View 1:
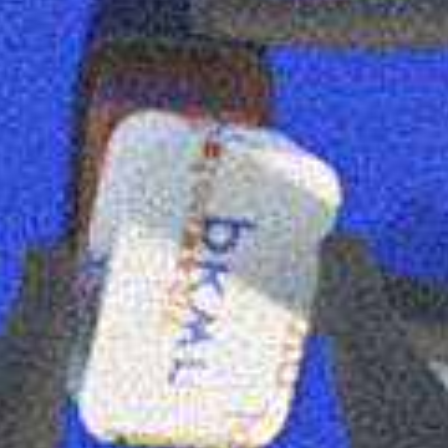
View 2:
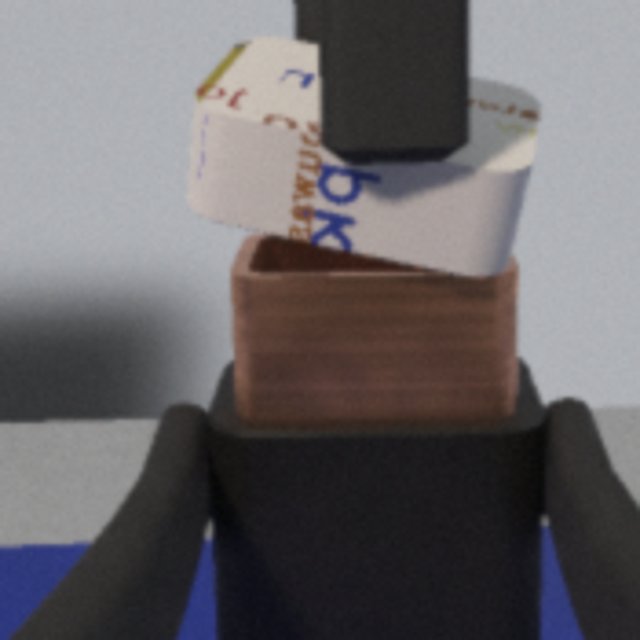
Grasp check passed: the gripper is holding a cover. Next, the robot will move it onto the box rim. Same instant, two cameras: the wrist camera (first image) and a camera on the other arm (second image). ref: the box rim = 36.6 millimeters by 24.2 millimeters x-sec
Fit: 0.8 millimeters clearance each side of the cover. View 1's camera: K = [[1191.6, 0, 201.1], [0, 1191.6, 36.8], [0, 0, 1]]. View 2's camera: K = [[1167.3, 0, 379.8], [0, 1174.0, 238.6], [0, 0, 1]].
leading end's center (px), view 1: (181, 261)
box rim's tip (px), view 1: (163, 223)
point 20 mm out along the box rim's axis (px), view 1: (161, 293)
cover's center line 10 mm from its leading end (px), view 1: (202, 286)
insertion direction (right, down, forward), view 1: [-0.02, -0.30, 0.95]
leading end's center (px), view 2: (360, 199)
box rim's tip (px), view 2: (374, 251)
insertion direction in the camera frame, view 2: [0.01, 0.97, 0.23]
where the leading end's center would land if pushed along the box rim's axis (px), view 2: (360, 256)
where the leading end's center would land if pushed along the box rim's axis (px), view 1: (181, 236)
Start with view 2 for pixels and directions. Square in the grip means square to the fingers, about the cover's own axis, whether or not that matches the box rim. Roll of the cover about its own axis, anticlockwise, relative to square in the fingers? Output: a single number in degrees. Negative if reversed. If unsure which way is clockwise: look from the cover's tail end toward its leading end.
-15
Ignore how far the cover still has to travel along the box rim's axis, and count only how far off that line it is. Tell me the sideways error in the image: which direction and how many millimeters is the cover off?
Left, 1.8 mm
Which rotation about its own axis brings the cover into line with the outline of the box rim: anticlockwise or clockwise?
anticlockwise
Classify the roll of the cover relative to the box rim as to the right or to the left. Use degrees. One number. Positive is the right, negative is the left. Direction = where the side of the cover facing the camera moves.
-9
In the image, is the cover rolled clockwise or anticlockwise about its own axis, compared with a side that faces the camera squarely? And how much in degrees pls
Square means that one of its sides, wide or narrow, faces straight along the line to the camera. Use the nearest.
clockwise, 6 degrees
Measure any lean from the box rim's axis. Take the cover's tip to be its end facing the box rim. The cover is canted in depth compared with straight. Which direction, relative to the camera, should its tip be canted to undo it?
Toward the camera
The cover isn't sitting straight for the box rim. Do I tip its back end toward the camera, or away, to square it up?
Away
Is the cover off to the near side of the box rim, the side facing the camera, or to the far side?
near
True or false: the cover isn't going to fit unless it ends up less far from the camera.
False
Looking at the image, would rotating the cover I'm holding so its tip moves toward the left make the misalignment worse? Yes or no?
Yes
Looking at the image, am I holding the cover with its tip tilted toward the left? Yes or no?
Yes
